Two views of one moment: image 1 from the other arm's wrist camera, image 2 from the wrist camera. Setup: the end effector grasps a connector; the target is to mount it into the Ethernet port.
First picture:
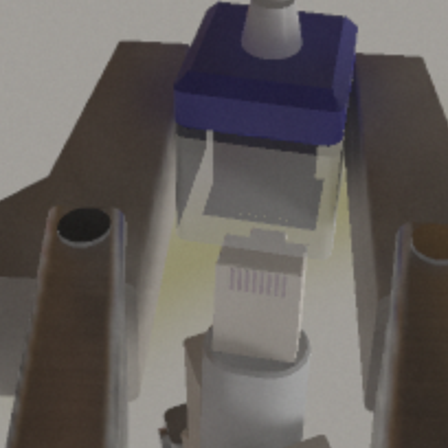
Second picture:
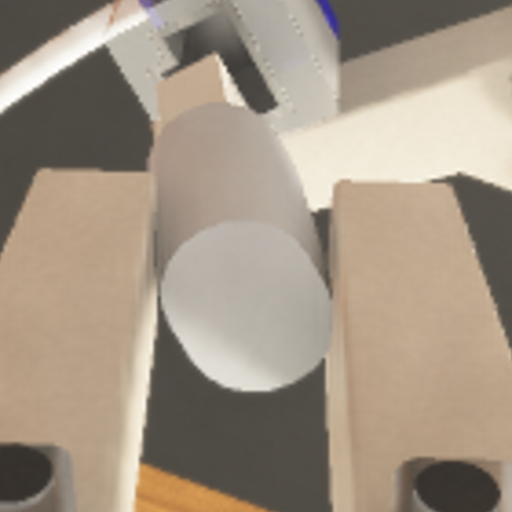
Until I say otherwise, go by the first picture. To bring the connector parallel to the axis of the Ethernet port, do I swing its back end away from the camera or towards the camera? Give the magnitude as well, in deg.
away, 9°

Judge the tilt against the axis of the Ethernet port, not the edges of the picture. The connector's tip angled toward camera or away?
away

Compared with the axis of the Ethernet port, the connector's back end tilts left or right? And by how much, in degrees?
left, 1°

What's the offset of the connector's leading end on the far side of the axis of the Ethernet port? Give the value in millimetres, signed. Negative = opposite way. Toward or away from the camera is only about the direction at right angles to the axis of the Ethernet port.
0.0

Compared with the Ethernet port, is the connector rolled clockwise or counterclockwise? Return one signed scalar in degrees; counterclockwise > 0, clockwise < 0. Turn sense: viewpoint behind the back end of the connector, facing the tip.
0
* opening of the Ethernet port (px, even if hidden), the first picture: [264, 196]
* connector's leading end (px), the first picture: [262, 253]
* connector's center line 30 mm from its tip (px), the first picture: [251, 421]
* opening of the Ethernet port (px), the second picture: [221, 72]
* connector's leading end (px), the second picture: [214, 116]
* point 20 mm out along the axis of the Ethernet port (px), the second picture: [205, 161]
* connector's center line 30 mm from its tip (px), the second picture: [240, 257]
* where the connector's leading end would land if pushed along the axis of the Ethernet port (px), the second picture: [222, 72]
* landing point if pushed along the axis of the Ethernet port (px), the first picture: [265, 196]

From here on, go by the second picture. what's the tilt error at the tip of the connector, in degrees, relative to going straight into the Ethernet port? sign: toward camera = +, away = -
-6°

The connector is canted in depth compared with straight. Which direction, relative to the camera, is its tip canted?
Away from the camera
